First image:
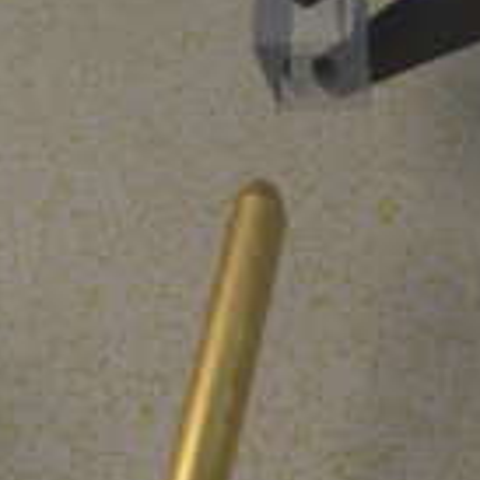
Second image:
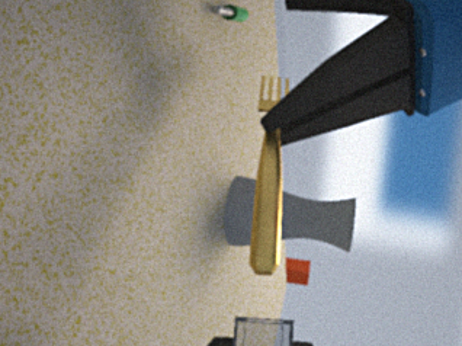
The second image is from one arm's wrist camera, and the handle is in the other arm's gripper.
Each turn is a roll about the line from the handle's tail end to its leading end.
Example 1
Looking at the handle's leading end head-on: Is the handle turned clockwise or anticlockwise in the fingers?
Clockwise

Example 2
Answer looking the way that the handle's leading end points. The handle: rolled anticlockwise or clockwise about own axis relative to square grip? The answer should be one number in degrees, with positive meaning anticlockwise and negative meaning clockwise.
24

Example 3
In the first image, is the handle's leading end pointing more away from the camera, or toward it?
Away
